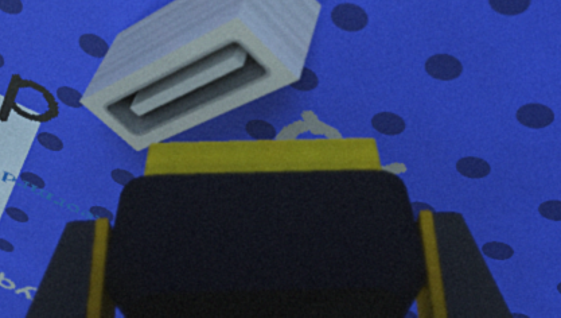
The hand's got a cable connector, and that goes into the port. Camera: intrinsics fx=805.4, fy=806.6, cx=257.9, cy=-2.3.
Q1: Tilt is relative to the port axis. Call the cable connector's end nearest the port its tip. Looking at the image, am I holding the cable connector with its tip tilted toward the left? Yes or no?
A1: Yes
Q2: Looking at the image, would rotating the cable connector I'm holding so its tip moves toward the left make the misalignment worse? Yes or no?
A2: Yes
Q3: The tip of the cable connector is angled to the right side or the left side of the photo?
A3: It is angled to the left side.
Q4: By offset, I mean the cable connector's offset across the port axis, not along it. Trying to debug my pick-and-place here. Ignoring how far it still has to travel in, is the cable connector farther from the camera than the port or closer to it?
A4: Closer
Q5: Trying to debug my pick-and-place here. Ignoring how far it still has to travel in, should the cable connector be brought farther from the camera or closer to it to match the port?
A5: Farther
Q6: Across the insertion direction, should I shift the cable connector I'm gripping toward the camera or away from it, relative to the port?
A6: I should shift it away from the camera.
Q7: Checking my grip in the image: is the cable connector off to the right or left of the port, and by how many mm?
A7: Right, 16.5 mm
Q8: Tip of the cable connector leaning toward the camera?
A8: No
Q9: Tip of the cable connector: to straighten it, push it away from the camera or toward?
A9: Toward
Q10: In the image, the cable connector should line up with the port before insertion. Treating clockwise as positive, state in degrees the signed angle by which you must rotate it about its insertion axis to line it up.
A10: -39°
